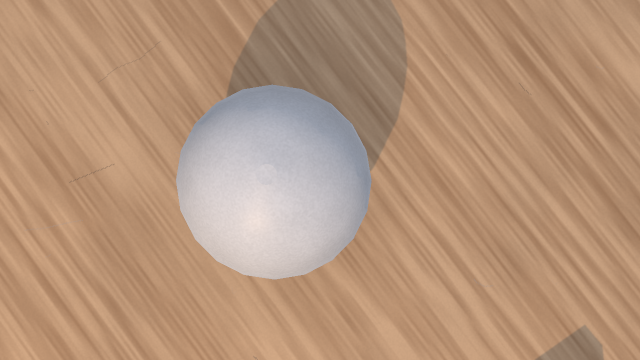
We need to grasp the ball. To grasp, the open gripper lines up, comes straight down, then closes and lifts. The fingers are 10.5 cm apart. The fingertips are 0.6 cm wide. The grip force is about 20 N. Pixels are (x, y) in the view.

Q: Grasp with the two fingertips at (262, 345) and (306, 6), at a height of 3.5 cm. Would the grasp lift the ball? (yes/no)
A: yes
